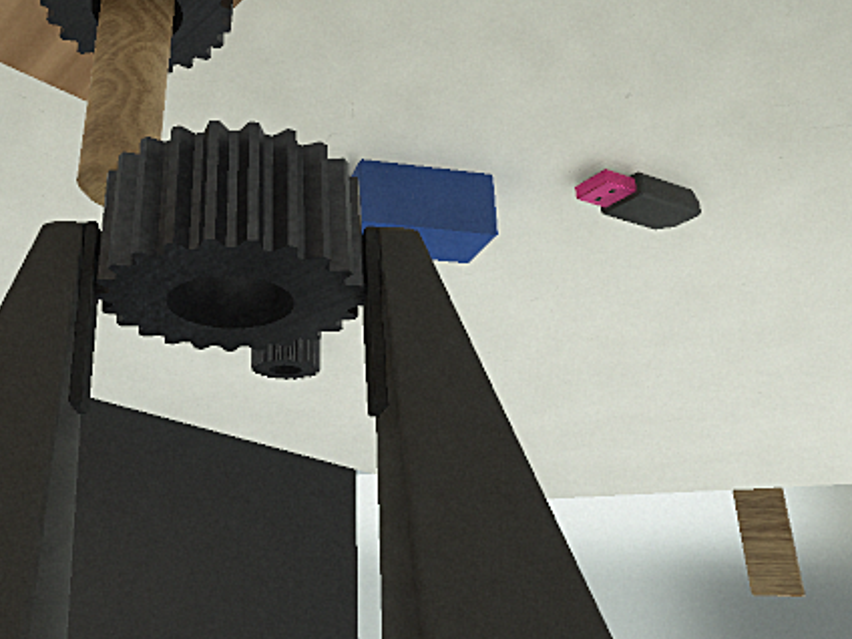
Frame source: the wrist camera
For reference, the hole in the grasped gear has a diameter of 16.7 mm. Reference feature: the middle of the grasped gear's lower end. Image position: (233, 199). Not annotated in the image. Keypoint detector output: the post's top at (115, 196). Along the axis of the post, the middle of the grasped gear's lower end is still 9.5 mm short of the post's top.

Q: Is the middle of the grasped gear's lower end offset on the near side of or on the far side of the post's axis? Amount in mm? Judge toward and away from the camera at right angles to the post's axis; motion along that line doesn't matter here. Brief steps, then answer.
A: Leading end at (233, 199), post at (115, 196)
Gap along the axis ≈ 9.5 mm
Pushed straight on, it lands at (236, 141)
Its miss has a component of 67.5 px to the near side
Scale that way ≈ 3.36 px/mm
Offset = 67.5 / 3.36 = 20.1 mm
Answer: near side, 20.1 mm
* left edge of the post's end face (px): (87, 193)
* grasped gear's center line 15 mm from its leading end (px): (230, 297)
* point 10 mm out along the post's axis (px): (109, 251)
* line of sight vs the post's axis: 62°
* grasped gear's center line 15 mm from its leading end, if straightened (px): (227, 299)
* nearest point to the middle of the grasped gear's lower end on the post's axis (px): (109, 248)
